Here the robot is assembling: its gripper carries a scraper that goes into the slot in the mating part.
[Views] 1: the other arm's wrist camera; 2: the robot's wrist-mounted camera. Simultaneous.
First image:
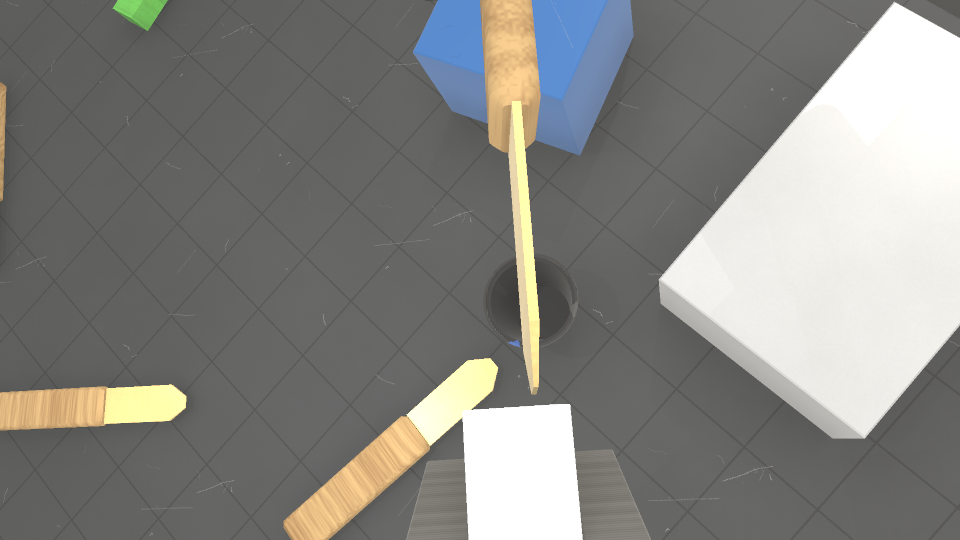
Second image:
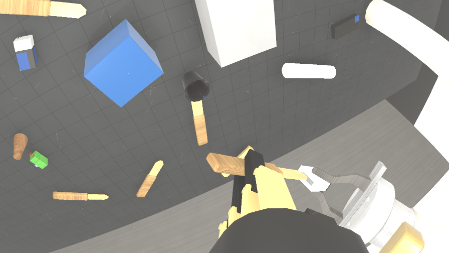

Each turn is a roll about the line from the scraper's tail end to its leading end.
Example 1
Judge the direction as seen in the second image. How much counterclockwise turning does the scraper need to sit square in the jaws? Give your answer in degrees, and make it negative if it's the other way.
-4
